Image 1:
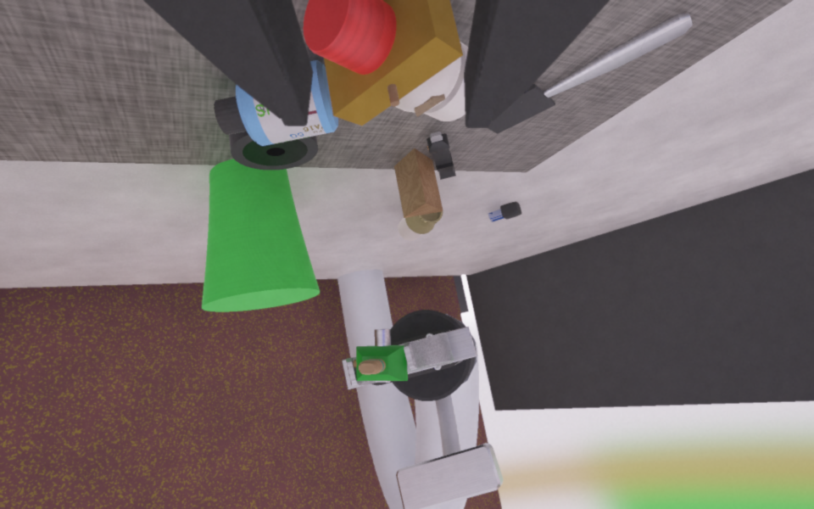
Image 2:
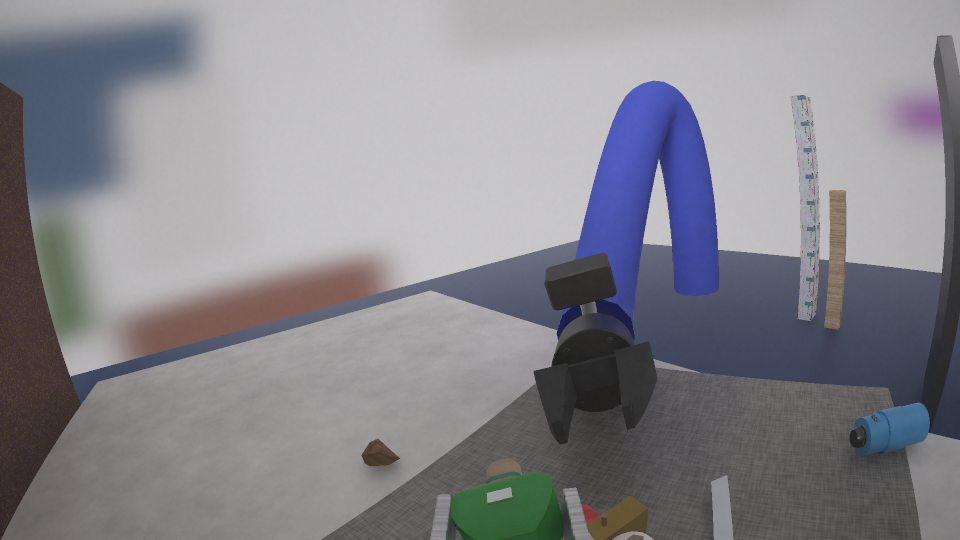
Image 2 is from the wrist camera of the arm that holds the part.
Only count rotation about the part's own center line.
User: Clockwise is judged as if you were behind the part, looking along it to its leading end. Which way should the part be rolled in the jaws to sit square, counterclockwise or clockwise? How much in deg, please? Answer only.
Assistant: clockwise, 13 degrees
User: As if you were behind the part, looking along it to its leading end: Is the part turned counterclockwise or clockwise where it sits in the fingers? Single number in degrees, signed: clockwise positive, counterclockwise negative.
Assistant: -13
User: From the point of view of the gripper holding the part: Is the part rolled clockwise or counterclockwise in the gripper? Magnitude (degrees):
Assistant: counterclockwise, 13 degrees
